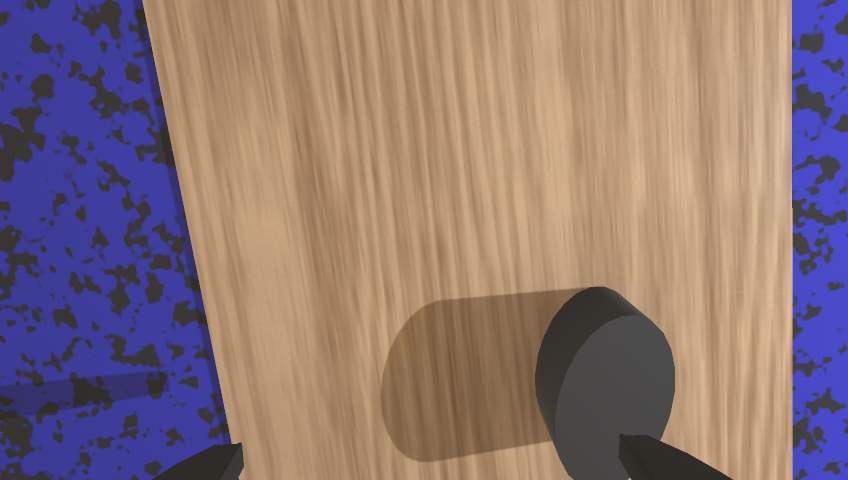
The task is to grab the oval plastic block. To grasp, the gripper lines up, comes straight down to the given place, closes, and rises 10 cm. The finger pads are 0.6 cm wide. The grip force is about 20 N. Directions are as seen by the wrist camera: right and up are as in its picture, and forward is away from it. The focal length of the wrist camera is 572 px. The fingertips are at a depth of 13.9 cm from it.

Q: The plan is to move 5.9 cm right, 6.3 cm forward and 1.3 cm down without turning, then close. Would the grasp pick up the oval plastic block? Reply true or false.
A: true

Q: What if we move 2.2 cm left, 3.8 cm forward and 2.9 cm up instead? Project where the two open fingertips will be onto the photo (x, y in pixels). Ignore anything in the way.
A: (212, 313) and (506, 306)

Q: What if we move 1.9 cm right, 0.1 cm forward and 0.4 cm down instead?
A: (322, 470) and (694, 462)

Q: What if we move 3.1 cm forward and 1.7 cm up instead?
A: (276, 357) and (582, 350)

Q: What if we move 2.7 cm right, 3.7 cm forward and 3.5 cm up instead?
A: (367, 294) and (664, 288)

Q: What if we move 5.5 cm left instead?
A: (15, 454) and (390, 446)

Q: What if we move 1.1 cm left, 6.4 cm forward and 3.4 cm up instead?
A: (269, 289) and (526, 283)

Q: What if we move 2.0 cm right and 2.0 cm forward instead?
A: (336, 427) and (665, 420)
